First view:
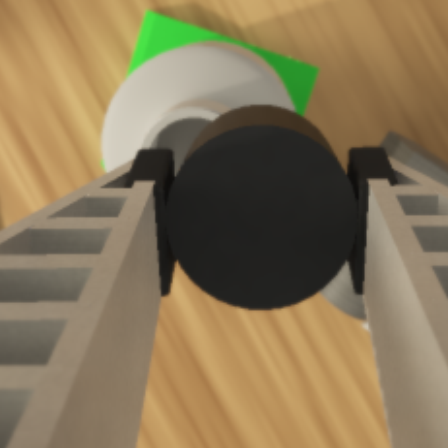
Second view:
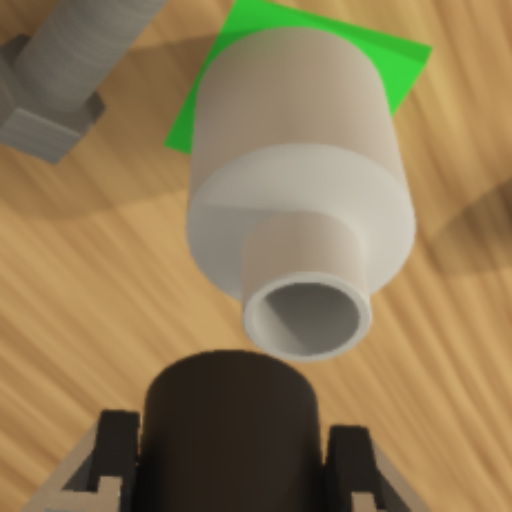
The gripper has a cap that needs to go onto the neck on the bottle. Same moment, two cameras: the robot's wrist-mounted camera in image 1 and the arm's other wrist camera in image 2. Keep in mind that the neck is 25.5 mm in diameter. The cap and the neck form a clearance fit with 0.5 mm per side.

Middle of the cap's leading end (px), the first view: (260, 182)
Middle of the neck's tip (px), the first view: (194, 164)
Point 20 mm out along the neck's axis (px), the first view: (186, 184)
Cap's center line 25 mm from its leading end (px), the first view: (261, 216)
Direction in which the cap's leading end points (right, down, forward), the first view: [0.01, -0.18, 0.98]
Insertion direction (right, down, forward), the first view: [0.00, -0.17, 0.99]
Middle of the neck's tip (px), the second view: (306, 320)
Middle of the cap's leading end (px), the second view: (231, 406)
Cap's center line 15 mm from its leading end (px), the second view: (229, 492)
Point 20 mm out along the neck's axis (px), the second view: (313, 415)
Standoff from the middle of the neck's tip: 19.3 mm
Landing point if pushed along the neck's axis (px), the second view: (232, 315)
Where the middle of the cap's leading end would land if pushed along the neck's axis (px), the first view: (260, 163)

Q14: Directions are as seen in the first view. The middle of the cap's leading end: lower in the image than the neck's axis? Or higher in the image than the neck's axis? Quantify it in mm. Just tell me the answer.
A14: Higher, 0.3 mm

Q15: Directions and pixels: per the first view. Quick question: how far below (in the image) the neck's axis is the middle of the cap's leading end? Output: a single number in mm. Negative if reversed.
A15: -0.3

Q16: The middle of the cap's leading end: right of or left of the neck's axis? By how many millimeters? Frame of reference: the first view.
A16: Right, 14.4 mm

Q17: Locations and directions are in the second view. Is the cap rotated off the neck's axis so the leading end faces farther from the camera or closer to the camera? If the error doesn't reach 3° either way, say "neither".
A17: neither

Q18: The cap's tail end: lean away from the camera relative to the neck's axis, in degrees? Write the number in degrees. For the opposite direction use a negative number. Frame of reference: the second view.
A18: 0
